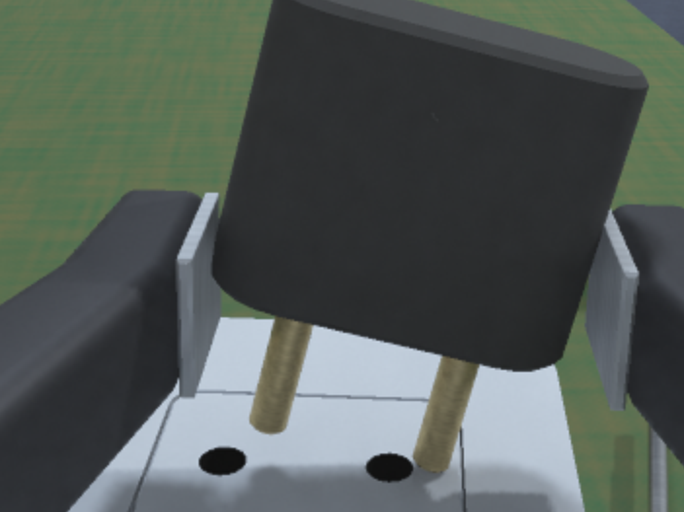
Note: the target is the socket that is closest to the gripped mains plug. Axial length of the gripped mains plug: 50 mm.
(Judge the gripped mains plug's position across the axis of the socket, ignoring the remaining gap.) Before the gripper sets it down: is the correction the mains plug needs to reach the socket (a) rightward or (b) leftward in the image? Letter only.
b

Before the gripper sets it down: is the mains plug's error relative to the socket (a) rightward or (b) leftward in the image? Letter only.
a

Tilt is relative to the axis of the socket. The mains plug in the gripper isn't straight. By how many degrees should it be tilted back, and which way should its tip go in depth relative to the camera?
3°, tip away from the camera

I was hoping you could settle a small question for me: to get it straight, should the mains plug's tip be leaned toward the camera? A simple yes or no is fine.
No

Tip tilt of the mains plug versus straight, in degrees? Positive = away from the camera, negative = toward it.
-3°

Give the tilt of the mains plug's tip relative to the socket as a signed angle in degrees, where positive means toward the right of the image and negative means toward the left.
-13°

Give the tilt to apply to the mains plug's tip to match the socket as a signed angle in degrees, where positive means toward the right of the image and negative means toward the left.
+13°
